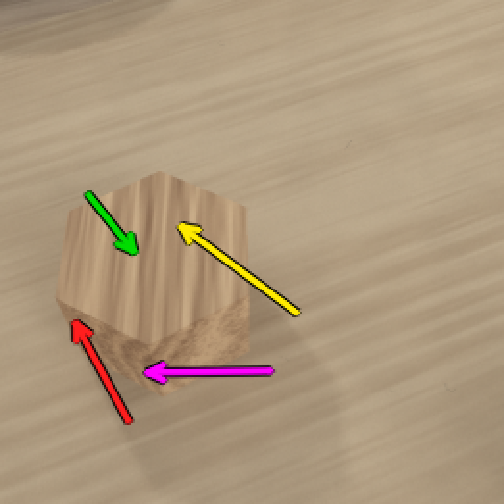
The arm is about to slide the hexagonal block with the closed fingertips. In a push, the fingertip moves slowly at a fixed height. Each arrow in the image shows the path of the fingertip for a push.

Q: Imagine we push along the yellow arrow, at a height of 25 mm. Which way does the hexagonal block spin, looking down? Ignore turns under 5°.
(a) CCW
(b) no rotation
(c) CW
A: a
